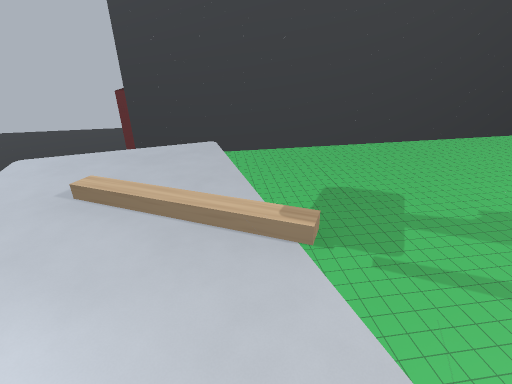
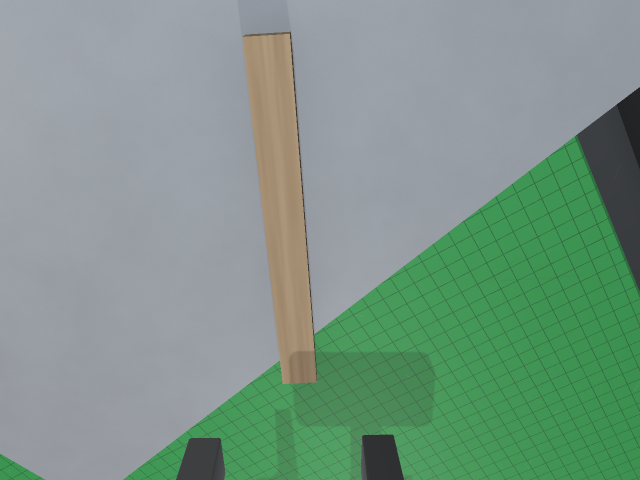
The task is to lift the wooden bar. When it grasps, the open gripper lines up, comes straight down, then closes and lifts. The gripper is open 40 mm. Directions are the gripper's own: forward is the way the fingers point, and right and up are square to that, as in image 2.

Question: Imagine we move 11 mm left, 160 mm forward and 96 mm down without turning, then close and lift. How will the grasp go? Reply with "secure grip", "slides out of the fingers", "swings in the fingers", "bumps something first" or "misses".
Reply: secure grip
